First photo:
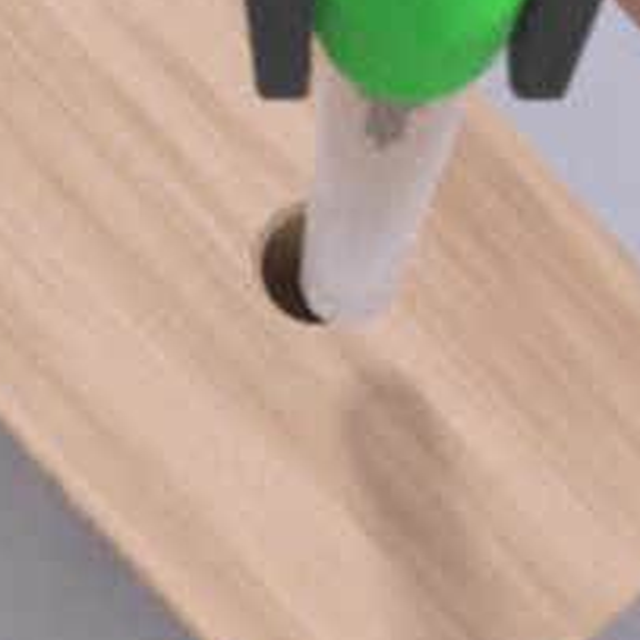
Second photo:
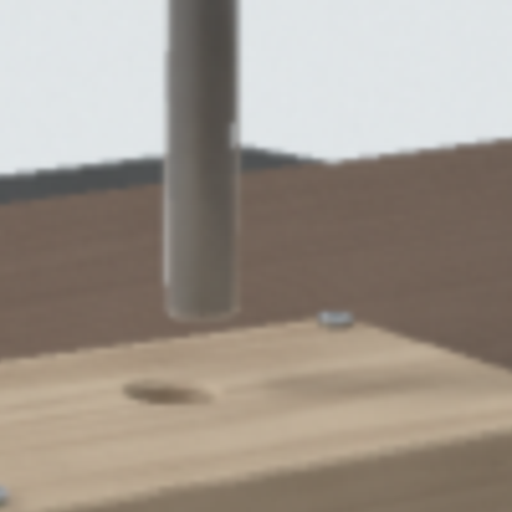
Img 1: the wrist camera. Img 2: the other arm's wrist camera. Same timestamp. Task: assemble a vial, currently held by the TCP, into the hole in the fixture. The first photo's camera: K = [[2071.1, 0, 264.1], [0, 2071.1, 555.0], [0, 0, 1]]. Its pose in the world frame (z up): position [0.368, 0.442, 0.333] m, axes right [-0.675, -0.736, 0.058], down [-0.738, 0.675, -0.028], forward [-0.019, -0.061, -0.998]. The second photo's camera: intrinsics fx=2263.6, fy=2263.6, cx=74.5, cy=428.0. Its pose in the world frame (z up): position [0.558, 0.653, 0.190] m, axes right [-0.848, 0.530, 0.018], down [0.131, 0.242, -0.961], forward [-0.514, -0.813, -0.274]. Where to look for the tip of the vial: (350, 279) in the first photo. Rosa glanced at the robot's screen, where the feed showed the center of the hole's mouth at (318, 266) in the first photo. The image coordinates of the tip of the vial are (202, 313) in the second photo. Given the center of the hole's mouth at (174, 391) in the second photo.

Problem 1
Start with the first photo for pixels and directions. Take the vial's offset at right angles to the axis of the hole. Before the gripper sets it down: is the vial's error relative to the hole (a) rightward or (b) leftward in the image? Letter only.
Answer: a
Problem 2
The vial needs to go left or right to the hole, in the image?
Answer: Left
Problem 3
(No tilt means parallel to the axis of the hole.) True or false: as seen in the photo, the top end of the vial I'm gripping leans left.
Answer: True
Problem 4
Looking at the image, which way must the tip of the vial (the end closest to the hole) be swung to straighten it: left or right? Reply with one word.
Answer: left
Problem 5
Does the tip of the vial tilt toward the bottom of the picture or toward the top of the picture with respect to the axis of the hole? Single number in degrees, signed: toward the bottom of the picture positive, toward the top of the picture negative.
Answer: 1
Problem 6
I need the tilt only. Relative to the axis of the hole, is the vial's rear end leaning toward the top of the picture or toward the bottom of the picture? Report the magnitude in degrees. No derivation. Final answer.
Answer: 1° up
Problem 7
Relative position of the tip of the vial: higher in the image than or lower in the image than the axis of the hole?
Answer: Lower
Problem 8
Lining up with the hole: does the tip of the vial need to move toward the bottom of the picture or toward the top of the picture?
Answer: Up
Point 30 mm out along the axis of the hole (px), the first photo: (344, 213)
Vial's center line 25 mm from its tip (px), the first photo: (361, 229)
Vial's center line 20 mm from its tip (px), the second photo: (202, 172)
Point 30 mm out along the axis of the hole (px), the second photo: (181, 178)
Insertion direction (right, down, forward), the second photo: [-0.02, 0.96, 0.27]
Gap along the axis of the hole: 10.8 mm
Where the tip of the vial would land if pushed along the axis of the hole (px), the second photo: (199, 388)
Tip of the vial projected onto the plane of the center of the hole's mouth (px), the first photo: (340, 295)
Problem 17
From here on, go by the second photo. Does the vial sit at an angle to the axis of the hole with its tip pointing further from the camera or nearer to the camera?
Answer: Further
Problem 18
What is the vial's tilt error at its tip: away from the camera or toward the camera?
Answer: The tip is off by 3° away from the camera.
